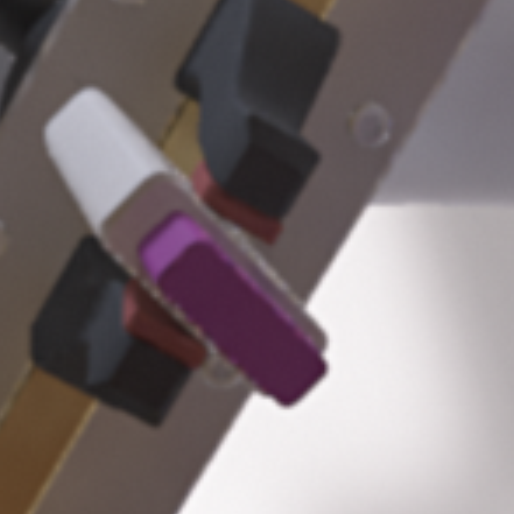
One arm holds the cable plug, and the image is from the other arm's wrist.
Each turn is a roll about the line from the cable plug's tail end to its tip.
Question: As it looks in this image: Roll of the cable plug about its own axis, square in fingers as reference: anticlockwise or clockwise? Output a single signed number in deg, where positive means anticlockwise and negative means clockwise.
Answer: -16.1
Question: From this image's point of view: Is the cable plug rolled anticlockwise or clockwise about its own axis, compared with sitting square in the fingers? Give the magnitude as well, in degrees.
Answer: clockwise, 16.1°
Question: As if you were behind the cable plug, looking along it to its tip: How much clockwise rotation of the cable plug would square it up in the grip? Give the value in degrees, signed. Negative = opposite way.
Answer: +16.1
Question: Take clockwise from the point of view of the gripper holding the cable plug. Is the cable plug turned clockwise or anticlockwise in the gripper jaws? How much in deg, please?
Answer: anticlockwise, 16.1°
